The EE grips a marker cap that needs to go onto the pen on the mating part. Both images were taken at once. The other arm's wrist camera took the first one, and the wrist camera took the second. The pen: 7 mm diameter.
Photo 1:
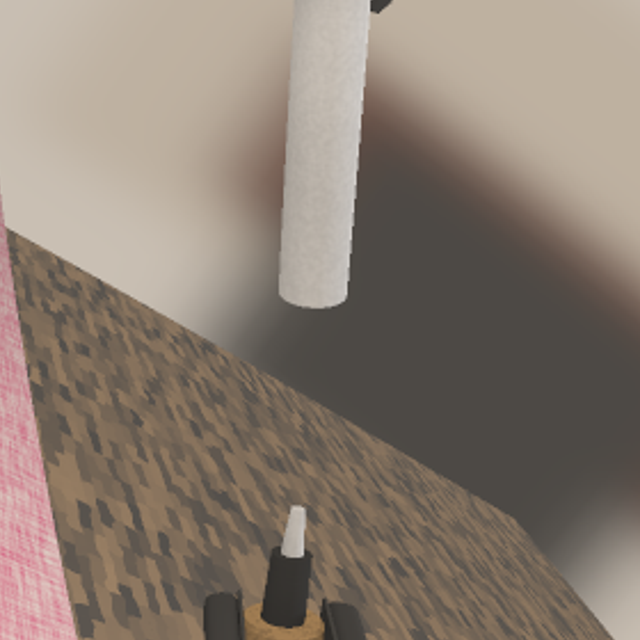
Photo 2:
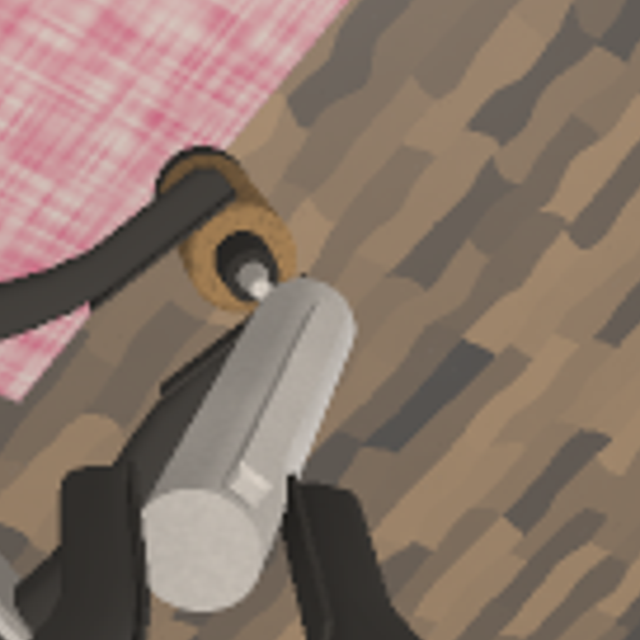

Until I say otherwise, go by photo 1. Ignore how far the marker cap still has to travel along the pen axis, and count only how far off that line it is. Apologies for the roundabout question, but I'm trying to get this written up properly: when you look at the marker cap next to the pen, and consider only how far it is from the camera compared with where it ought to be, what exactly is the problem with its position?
It's too far from the camera
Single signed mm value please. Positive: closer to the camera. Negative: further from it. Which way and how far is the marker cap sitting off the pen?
-1.7
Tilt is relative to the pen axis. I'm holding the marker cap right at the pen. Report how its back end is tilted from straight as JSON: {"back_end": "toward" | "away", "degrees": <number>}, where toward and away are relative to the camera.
{"back_end": "toward", "degrees": 17}
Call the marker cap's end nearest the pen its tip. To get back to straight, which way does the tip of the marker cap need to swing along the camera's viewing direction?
Toward the camera
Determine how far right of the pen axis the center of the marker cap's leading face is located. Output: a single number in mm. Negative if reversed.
-2.2
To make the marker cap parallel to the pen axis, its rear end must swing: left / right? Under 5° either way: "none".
none
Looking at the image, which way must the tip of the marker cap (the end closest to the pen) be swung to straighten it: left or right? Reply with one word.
left
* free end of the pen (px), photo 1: [298, 508]
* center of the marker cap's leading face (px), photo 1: [312, 295]
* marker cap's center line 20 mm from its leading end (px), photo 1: [321, 160]
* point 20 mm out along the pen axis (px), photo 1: [316, 376]
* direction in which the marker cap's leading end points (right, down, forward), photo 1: [-0.06, 0.82, 0.57]
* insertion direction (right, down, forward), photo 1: [-0.13, 0.94, 0.31]
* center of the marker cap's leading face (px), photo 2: [304, 326]
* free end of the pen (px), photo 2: [260, 289]
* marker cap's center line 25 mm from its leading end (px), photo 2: [261, 416]
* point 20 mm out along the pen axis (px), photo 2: [285, 329]
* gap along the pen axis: 31.3 mm
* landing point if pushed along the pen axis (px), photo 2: [264, 264]
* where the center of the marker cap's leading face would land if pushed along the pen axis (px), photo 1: [284, 502]
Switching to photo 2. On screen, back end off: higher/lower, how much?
Lower, 5°
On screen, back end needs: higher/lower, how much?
Higher, 5°
